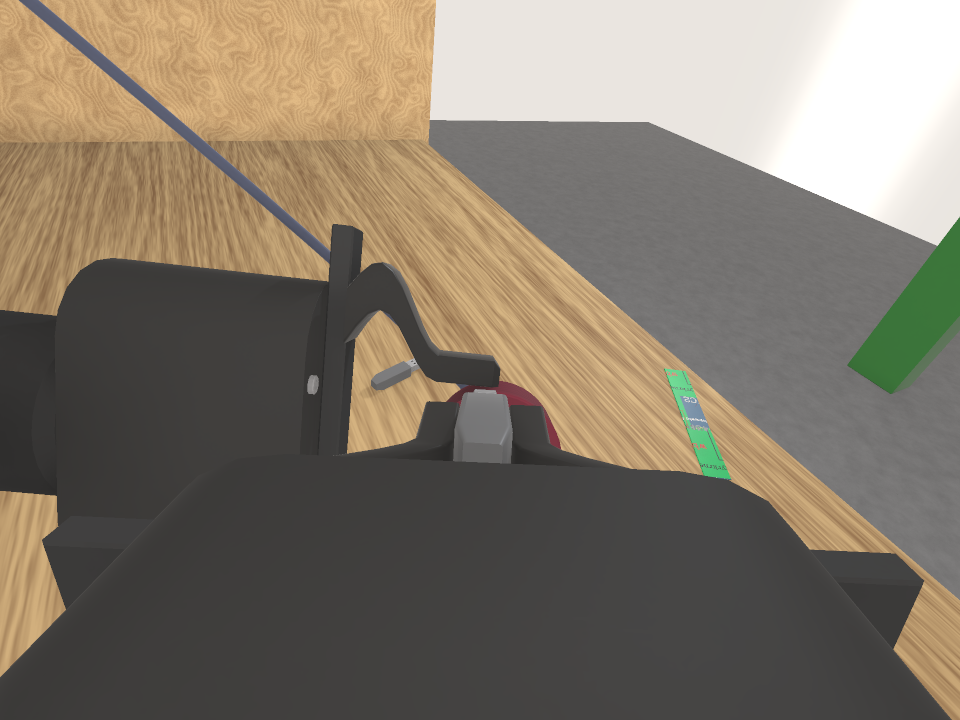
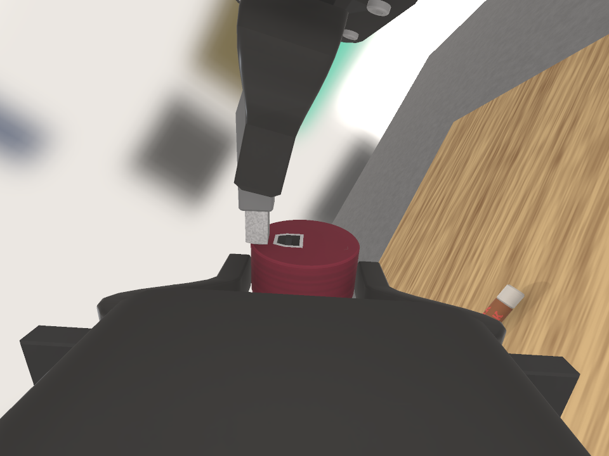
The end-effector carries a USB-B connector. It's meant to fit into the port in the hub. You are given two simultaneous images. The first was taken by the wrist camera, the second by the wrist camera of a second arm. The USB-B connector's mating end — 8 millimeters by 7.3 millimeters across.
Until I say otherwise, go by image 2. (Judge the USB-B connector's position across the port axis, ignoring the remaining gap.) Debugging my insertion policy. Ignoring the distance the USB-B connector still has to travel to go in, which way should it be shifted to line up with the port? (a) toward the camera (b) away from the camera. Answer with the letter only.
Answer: b
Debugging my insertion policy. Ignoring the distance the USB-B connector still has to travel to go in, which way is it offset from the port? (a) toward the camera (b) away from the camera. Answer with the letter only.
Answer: a
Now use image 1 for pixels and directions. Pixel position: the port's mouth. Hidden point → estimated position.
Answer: (490, 439)
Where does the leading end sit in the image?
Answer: (484, 402)
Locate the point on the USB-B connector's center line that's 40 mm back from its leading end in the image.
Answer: (482, 450)
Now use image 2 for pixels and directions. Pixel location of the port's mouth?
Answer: (288, 240)
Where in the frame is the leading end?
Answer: (257, 239)
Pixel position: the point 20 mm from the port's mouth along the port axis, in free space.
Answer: (290, 184)
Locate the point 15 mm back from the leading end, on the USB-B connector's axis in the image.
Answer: (257, 197)
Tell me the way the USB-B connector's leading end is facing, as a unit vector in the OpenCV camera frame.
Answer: [-0.05, 0.92, 0.39]
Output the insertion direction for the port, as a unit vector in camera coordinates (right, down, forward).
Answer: [-0.05, 0.92, 0.39]
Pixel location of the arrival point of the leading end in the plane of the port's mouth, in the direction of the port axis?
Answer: (257, 241)
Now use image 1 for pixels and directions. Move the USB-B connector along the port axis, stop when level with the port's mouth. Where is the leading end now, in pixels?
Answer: (484, 402)
